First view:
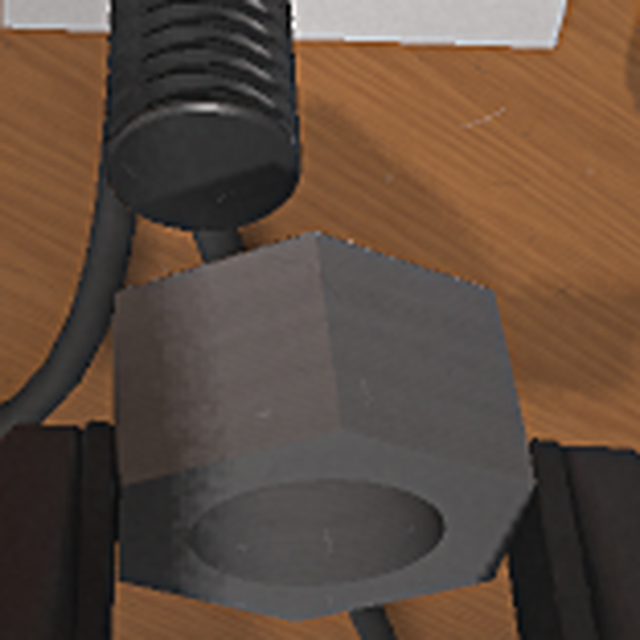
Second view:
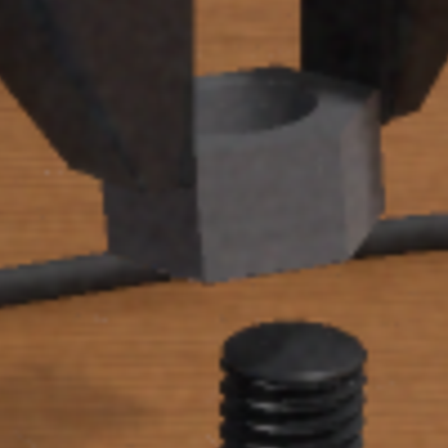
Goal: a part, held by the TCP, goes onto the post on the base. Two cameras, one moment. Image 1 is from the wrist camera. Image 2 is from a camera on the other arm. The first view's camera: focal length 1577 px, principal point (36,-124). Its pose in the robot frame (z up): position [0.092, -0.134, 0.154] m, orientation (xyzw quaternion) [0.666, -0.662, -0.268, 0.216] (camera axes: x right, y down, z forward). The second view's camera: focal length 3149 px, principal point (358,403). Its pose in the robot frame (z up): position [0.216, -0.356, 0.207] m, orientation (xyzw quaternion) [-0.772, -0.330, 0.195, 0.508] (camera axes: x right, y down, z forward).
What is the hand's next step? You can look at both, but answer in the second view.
Tilt the part's rear end 6 deg right, pivoting on its leading end. Shift the part 5.1 mm right and 3.9 mm farther from the camera. Then guide it straight on.
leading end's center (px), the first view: (293,343)
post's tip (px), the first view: (202,173)
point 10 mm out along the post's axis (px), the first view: (203,282)
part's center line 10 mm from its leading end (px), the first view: (309,481)
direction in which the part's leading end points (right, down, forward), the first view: [0.01, -0.71, 0.71]
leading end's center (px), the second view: (248,233)
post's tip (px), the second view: (294,346)
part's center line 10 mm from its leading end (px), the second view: (240,142)
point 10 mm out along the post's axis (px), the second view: (296,259)
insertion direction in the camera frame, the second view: [-0.03, 0.91, 0.41]
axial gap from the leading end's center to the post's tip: 14.3 mm
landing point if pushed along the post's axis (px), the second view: (245,360)
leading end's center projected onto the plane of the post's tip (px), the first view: (283,183)

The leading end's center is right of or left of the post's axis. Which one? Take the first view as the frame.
right

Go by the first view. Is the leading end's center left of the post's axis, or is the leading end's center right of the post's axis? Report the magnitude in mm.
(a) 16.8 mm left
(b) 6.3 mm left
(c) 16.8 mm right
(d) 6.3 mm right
d
